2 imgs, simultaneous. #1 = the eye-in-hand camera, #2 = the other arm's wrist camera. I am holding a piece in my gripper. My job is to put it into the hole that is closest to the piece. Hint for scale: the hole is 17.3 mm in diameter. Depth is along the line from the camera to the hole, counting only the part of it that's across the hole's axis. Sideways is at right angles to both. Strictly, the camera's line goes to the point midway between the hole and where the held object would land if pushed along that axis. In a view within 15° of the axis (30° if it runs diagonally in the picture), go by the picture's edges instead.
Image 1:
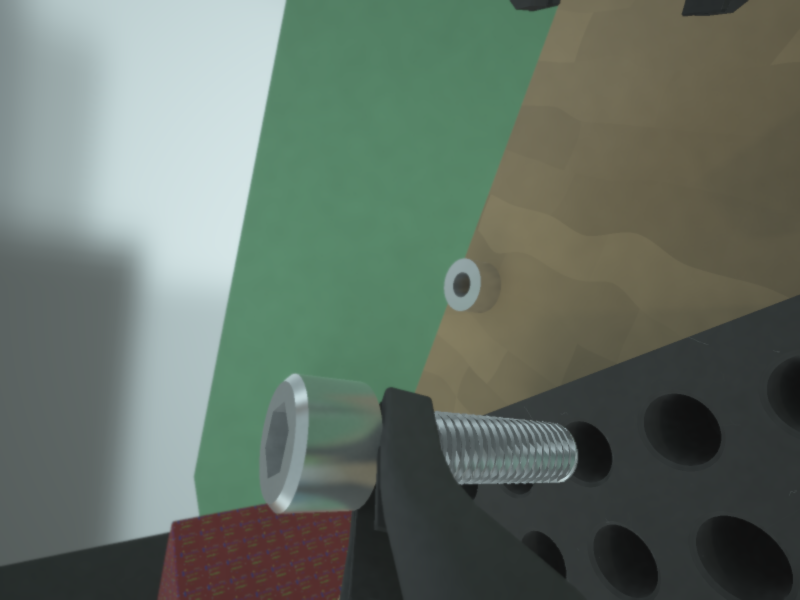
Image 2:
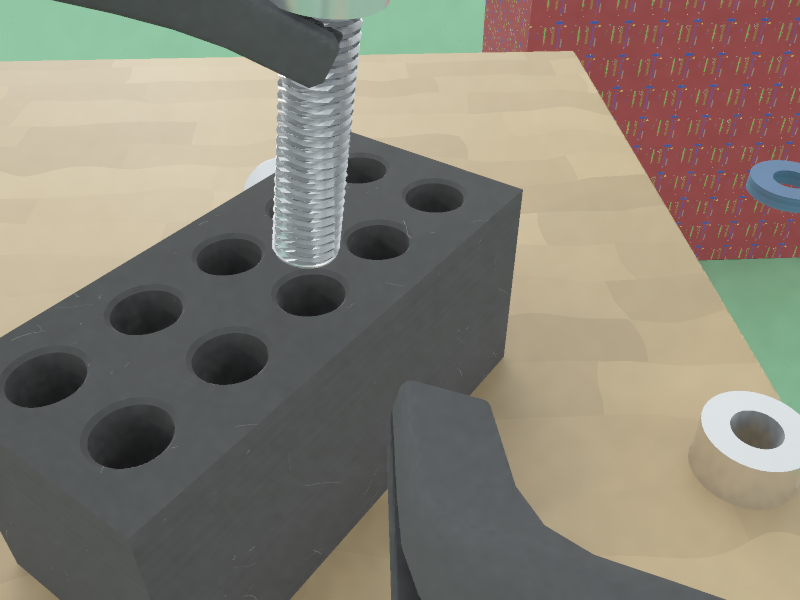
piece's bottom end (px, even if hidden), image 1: (554, 451)
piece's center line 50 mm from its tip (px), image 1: (400, 445)
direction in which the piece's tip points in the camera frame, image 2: [-0.13, 0.73, 0.67]
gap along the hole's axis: 15 mm
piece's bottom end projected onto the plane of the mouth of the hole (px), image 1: (584, 445)
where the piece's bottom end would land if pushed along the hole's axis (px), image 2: (310, 296)
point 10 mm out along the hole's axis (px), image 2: (307, 258)
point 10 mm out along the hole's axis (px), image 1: (561, 455)
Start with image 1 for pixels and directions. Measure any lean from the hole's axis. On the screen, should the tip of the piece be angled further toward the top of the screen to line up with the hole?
Yes
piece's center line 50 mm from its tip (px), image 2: (319, 48)
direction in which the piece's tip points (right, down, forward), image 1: [0.85, 0.20, 0.48]
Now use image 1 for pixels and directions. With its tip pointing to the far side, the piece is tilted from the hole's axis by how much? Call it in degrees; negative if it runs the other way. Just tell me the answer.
-1
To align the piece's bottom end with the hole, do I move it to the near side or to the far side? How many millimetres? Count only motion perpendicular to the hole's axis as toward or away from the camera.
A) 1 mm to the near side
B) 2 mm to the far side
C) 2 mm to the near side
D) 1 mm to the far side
B
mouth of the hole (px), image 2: (310, 291)
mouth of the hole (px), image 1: (581, 451)
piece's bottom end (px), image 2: (305, 248)
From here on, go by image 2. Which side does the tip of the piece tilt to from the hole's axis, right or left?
left
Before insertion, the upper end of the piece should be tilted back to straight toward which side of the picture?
Left
